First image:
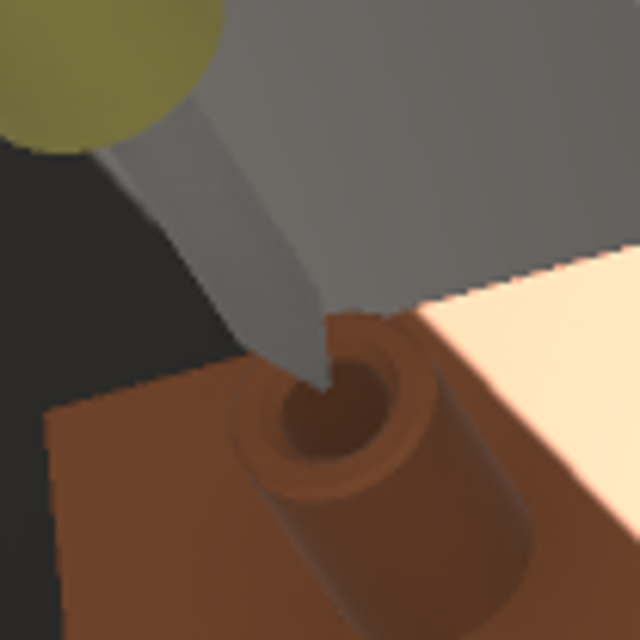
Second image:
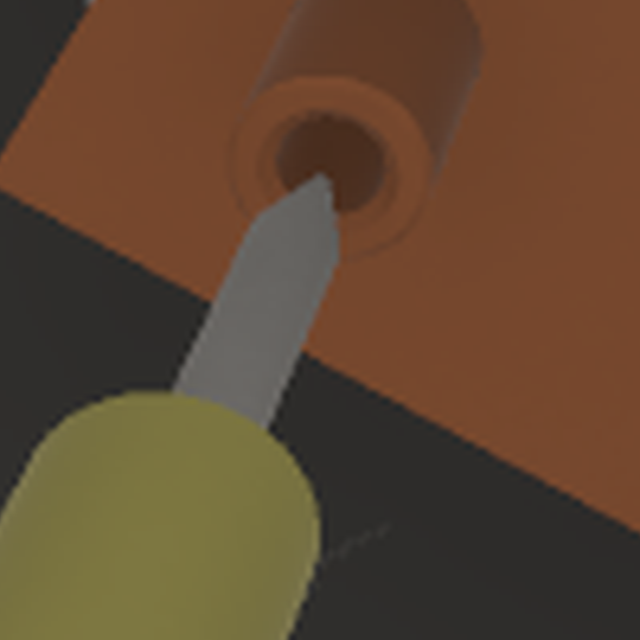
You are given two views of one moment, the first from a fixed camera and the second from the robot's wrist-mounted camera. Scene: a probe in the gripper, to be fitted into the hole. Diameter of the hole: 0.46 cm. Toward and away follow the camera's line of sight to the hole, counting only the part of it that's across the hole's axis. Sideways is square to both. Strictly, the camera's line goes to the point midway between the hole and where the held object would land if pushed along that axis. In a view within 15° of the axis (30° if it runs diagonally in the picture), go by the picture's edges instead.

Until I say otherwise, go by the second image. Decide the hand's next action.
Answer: It's lined up and straight, so slide it straight in.
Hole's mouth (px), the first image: [329, 401]
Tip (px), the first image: [324, 384]
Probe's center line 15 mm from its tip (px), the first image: [195, 189]
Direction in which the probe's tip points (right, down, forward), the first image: [0.34, 0.48, 0.81]
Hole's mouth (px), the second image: [327, 173]
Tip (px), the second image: [322, 180]
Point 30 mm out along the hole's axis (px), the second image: [151, 569]
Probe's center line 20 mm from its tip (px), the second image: [210, 430]
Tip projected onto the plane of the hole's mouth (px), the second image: [327, 169]
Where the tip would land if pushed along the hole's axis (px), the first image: [332, 397]
